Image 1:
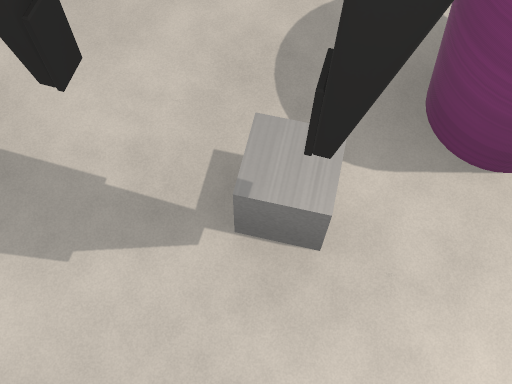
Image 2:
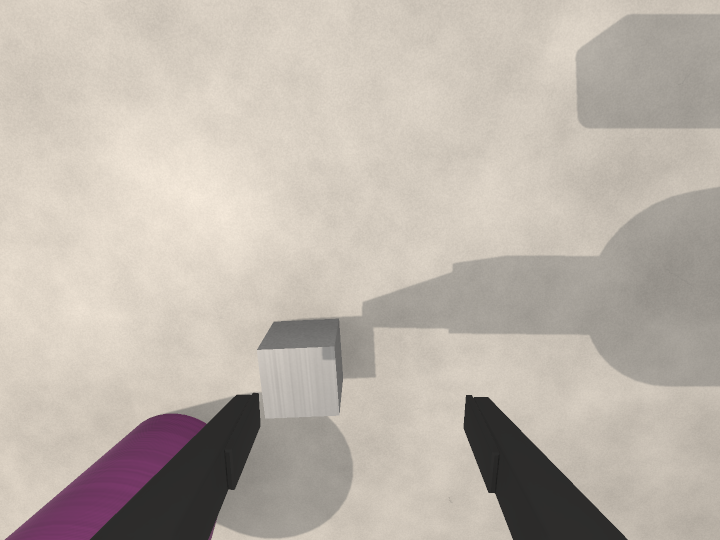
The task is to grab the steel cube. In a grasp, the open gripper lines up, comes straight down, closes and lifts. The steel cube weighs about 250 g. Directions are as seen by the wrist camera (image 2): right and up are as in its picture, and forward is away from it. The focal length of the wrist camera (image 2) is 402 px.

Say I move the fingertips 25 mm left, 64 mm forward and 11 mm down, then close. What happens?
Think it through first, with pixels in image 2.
Open fingertips: [240, 385] and [375, 386]
Their height above the table: 14 mm
Way in: clear.
The fingers overlap it by 18 mm from their tips.
Width at the pads: 31 mm
Once gripped, the pads press on it head-on.
Weight: about 250 g
Center of mass: [304, 365], 13 mm horizontally from the middle of where it's gripped
The pads can hold that.
Answer: It's held firmly, and lifts cleanly.

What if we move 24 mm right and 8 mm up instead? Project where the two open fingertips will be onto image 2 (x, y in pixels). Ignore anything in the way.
[337, 383] and [541, 385]

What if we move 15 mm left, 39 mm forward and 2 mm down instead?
[247, 380] and [402, 382]

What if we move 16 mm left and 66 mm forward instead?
[260, 360] and [393, 362]
